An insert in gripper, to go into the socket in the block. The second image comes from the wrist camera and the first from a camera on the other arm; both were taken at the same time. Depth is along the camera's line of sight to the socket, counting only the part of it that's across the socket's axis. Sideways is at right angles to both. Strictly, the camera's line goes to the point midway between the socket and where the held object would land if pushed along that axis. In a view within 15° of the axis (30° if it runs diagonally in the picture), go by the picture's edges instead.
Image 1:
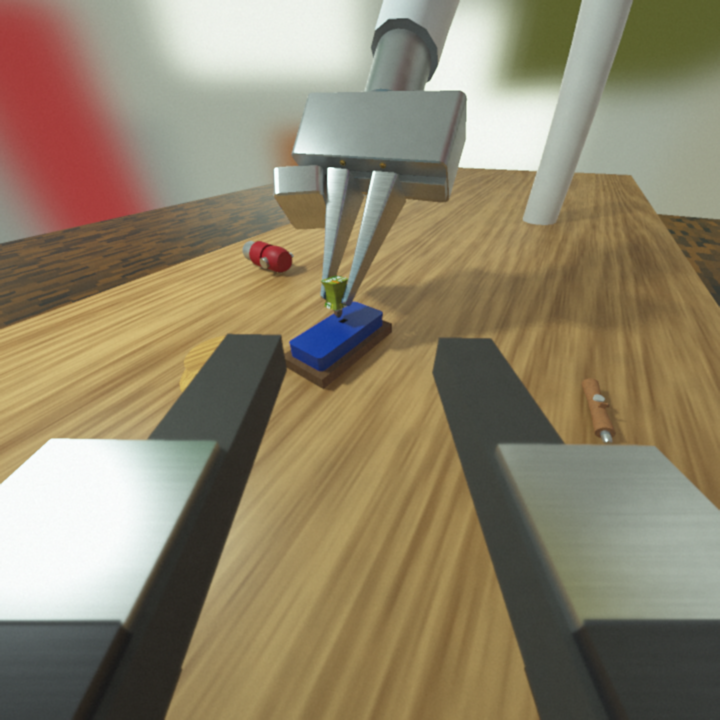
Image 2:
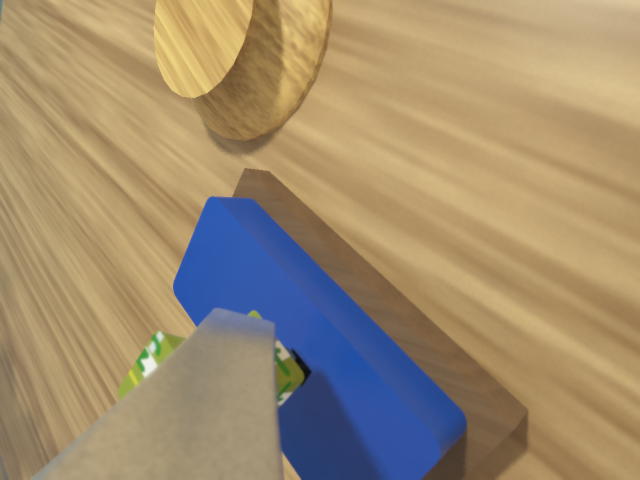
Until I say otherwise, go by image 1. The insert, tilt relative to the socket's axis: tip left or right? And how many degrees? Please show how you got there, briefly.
Tip at (338, 317)
30 mm back along its center line: (334, 283)
If it were straight, that would be at (336, 285)
The difference has a component of 1.0 px left
At about 1.23 px/mm, that's 1.0 / 1.23 = 0.8 mm
Its tail end leans asin(0.8 / 30) = 2° that way, so its tip points right
Answer: right, 2°

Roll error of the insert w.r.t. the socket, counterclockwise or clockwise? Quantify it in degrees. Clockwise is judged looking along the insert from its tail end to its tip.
clockwise, 5°

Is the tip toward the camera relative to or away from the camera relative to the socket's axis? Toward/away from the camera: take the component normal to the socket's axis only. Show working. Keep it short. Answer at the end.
Image 1: tip at (338, 317), socket at (343, 320)
Image 2: tip at (289, 355), socket at (296, 367)
Let g be the gap along the axis, d the offset away from image 1's camera, and s the offset to the right in image 1
s ≈ -3.6 mm
In image 1 it looks 3.2 mm out along the axis: 0.85 g + 0.53 d = 3.2
In image 2 it looks 0.6 mm out along the axis: 0.72 g - 0.65 d + 0.23 s = 0.6
Solving: g = 3.0 mm, d = 1.2 mm
Answer: away

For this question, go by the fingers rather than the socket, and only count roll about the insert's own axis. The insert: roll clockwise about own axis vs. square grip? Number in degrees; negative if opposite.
+19

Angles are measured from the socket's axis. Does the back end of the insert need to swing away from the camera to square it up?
No

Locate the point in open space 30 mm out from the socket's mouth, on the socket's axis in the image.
(340, 289)

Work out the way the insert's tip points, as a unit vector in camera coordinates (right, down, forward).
[0.06, 0.85, 0.52]

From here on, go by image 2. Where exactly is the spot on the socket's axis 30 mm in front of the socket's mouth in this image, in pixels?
(180, 414)

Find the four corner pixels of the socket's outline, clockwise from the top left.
(292, 349), (310, 371), (301, 385), (284, 363)

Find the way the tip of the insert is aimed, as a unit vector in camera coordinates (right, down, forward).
[0.53, 0.00, 0.85]

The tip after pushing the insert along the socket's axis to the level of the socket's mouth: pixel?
(299, 351)

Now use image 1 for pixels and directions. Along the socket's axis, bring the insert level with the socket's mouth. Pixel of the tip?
(339, 320)

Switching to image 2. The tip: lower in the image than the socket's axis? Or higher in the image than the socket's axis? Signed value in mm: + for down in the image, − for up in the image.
-3.0
